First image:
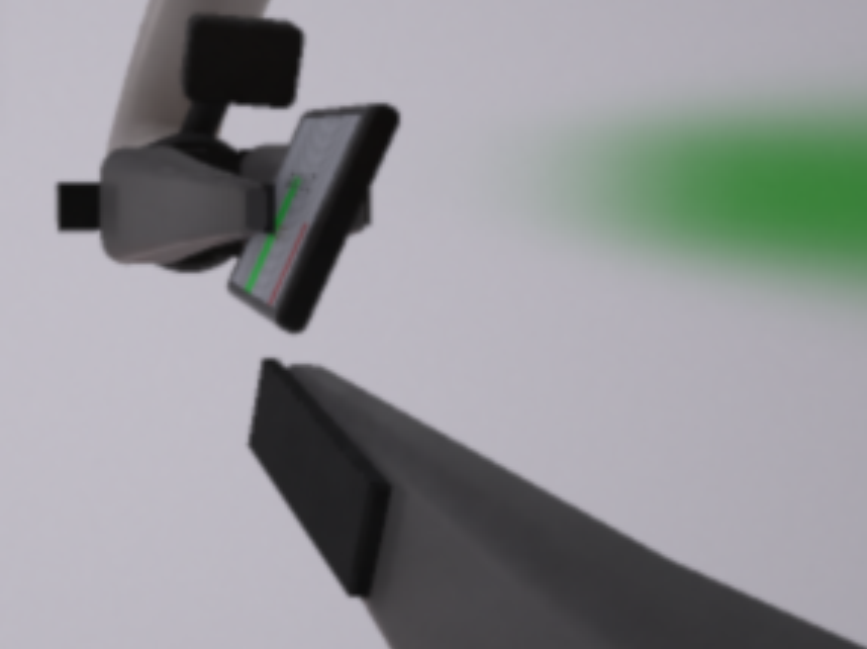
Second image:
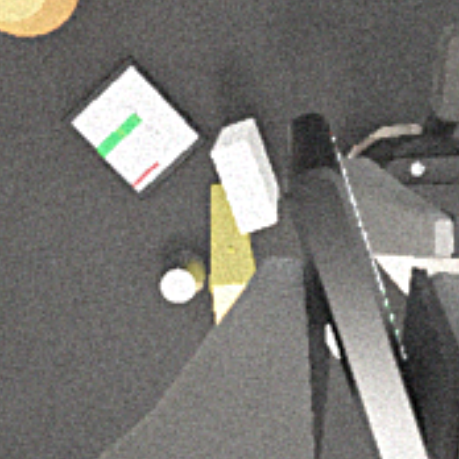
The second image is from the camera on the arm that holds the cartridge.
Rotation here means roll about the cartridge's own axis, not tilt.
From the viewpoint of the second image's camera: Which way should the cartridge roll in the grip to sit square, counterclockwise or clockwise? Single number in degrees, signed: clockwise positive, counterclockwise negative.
24

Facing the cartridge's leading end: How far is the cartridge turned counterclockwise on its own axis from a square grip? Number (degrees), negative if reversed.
-24

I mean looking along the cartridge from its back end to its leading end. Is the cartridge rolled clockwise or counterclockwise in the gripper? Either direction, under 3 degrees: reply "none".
Counterclockwise
